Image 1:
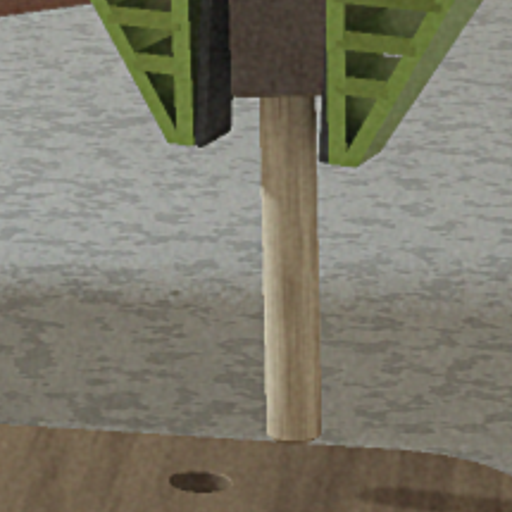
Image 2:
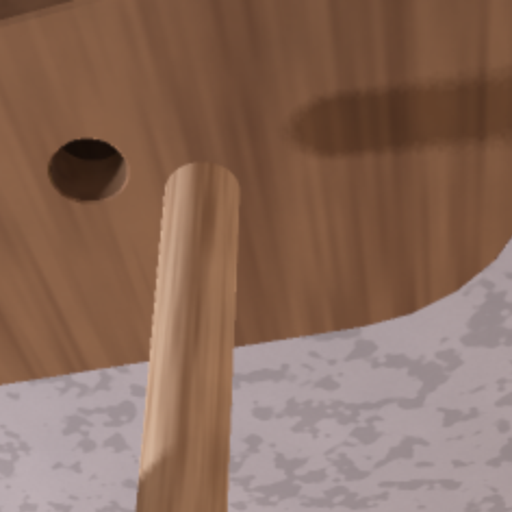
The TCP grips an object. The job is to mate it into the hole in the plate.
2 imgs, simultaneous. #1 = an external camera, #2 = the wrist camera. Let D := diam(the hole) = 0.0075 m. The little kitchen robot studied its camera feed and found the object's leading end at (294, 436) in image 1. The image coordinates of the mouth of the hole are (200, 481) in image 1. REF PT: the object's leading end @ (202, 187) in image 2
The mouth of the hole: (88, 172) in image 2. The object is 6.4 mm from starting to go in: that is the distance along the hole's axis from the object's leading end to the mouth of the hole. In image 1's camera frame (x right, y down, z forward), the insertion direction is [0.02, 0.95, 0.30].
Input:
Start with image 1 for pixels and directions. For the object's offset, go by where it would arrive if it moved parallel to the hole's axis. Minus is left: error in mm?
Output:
11 mm

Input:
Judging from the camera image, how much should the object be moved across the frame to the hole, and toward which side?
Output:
11 mm toward the left

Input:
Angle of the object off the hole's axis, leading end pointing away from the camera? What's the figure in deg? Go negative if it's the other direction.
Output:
-1.2

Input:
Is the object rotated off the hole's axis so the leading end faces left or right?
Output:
Right

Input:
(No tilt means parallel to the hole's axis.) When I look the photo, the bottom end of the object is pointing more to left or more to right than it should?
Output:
right
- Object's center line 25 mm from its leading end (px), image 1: (290, 241)
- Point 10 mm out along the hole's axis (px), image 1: (202, 405)
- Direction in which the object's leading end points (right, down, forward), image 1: [0.07, 0.96, 0.27]
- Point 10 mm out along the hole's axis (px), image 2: (83, 247)
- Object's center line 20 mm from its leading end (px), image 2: (191, 360)
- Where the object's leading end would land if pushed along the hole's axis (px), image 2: (201, 139)
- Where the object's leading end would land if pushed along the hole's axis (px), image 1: (292, 485)

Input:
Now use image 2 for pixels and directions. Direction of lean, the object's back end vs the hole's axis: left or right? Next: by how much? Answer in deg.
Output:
3.3° left
